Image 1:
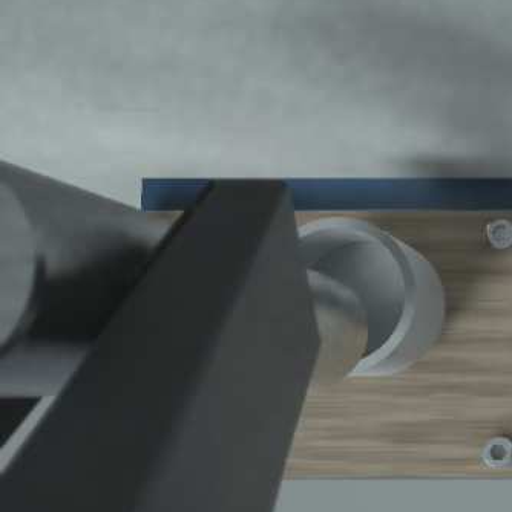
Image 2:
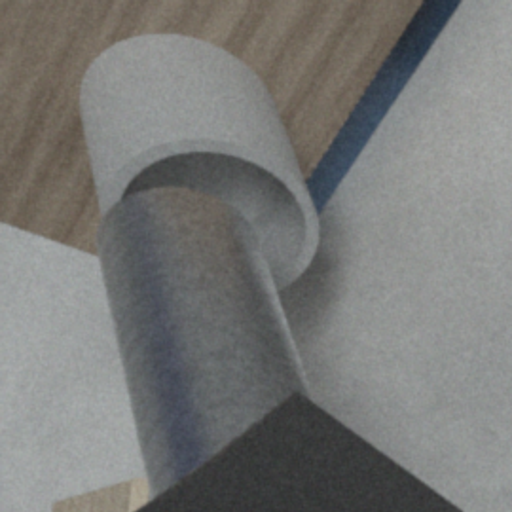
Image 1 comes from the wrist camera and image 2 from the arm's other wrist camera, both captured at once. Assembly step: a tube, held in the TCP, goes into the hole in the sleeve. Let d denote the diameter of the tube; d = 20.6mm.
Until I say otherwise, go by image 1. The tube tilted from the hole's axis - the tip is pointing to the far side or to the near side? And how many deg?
Near side, 1°
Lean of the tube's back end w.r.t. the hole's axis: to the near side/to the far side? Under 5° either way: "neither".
neither
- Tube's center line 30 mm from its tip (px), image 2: (222, 392)
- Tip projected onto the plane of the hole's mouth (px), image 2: (169, 201)
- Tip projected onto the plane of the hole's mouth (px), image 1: (329, 334)
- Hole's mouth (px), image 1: (336, 295)
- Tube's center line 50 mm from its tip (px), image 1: (171, 309)
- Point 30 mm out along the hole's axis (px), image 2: (254, 355)
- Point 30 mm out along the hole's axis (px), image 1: (278, 279)
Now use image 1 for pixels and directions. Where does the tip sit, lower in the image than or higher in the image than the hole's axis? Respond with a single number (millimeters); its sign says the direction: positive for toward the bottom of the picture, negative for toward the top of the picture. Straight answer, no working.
7.4
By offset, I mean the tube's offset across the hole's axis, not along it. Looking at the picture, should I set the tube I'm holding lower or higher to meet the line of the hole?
higher
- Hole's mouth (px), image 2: (217, 227)
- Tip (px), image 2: (182, 250)
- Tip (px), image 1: (309, 331)
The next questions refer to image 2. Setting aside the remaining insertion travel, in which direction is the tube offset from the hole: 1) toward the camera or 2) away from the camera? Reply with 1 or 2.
1
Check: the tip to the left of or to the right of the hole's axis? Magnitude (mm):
Left, 5.5 mm
